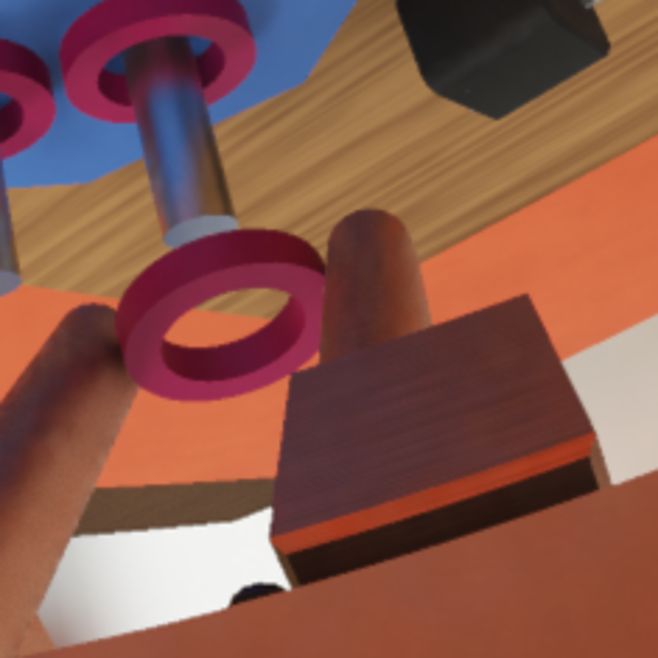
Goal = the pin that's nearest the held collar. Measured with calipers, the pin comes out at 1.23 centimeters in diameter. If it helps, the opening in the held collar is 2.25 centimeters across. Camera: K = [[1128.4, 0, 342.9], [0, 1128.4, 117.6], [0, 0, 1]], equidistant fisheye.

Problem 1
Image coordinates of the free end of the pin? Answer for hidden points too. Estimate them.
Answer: (200, 232)
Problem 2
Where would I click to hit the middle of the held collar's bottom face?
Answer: (221, 302)
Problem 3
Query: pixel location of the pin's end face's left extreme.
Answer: (163, 241)
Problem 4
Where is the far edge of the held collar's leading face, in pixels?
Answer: (238, 358)
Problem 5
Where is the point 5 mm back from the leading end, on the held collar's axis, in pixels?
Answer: (231, 327)
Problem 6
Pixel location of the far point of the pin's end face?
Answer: (204, 246)
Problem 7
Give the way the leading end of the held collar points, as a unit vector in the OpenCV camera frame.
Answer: [-0.34, -0.67, 0.67]
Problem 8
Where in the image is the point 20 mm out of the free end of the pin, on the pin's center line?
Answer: (231, 349)
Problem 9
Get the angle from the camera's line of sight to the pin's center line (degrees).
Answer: 67°
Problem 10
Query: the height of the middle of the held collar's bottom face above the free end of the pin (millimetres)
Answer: 13 mm
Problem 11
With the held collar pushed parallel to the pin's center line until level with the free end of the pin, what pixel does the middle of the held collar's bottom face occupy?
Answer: (202, 226)
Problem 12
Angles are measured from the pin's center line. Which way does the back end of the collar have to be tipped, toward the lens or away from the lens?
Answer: Away from the lens
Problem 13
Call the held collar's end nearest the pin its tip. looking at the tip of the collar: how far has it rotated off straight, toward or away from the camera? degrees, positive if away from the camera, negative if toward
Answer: +17°
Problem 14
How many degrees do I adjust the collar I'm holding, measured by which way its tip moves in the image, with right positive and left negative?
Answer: 4°
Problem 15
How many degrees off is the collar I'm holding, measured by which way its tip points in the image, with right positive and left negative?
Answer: -4°
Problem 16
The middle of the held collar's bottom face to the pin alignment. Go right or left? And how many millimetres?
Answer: 0 mm
